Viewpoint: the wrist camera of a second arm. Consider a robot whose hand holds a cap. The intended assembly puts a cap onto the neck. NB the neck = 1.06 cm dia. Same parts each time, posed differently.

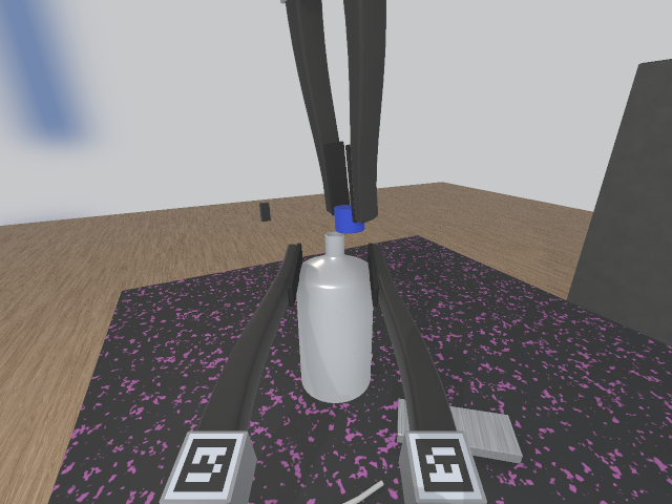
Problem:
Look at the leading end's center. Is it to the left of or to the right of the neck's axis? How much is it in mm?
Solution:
Right, 8.6 mm
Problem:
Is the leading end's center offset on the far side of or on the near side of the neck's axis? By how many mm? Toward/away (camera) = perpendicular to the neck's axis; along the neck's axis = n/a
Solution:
Far side, 6.2 mm

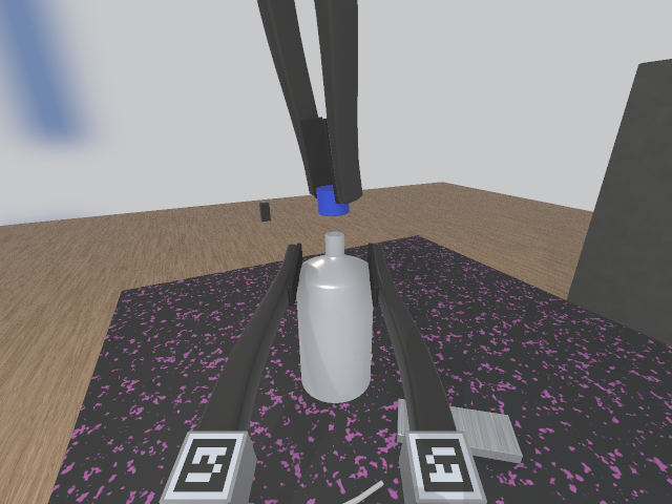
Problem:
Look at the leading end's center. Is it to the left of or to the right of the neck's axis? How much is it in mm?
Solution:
Left, 0.3 mm
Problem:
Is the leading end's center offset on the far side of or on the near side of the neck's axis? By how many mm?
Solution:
Far side, 0.2 mm

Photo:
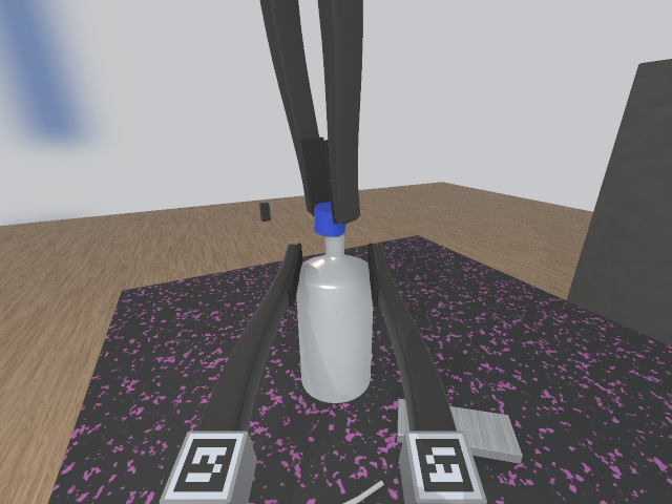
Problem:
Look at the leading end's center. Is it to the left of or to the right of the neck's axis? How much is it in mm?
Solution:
Left, 2.7 mm
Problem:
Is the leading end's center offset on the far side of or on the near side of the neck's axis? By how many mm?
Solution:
Near side, 2.6 mm

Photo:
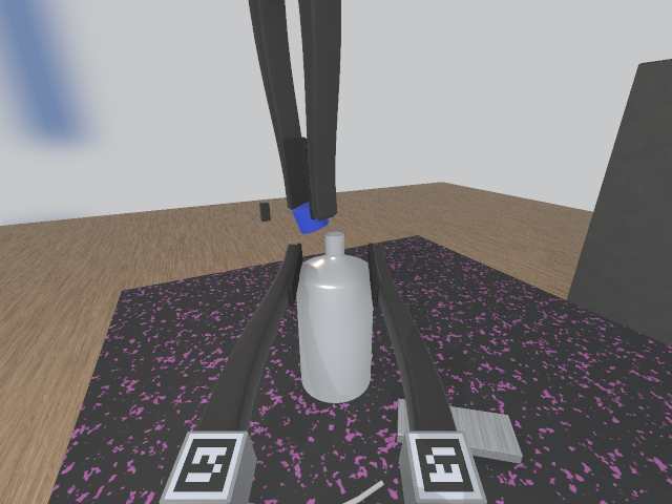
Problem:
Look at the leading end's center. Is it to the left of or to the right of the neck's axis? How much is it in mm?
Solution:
Left, 10.7 mm
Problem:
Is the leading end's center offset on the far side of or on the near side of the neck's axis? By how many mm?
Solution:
Far side, 3.9 mm

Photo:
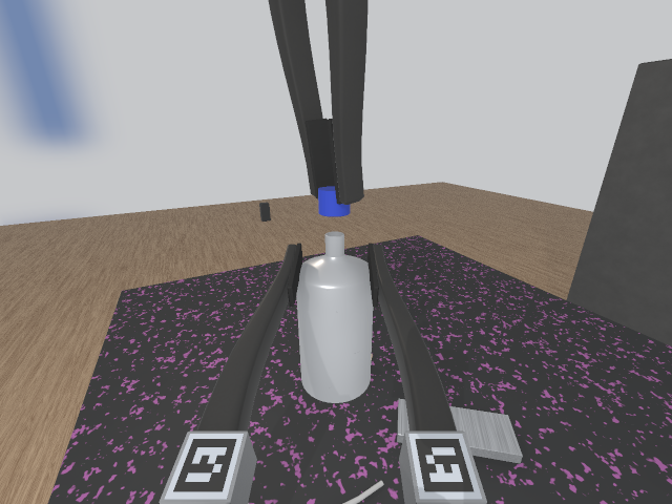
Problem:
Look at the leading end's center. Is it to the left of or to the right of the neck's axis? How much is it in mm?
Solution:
0.0 mm
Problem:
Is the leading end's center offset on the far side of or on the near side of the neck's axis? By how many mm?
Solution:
0.0 mm

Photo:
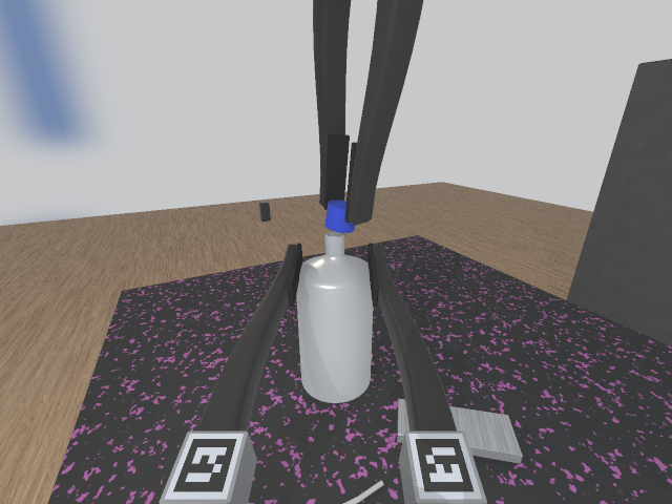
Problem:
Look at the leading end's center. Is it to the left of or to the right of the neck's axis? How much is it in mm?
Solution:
Right, 2.8 mm
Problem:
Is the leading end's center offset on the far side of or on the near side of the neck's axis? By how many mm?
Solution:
Far side, 1.8 mm

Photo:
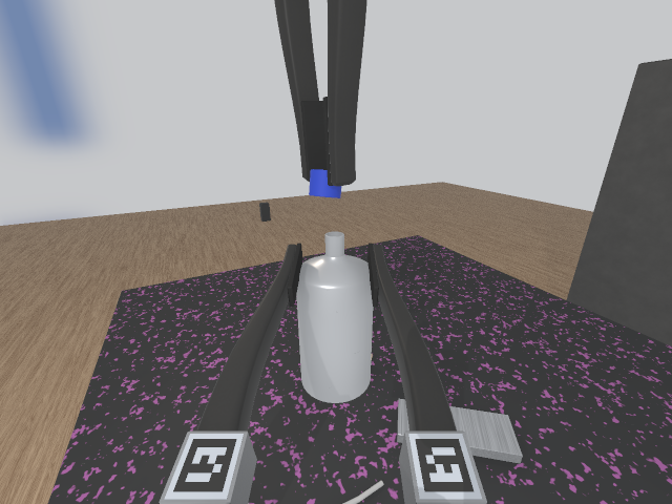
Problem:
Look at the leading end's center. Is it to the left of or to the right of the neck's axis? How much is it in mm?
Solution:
Left, 5.0 mm
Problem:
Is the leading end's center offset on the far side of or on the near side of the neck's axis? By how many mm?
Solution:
Far side, 0.3 mm

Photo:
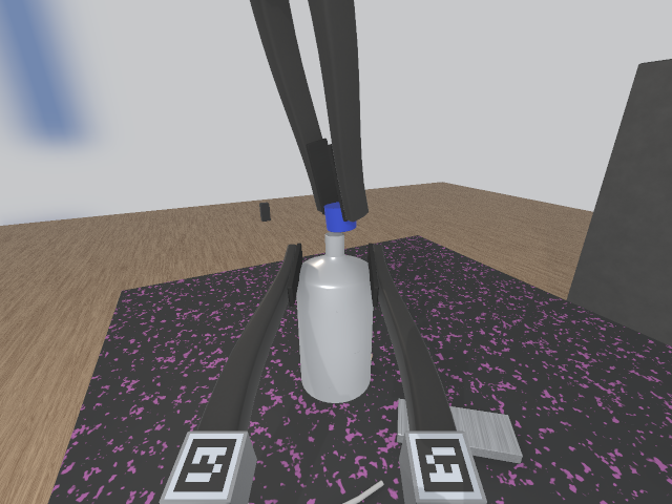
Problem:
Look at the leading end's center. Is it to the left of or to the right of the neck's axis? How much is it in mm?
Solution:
Right, 4.0 mm
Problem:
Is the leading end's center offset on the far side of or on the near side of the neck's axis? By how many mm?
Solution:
Far side, 4.3 mm
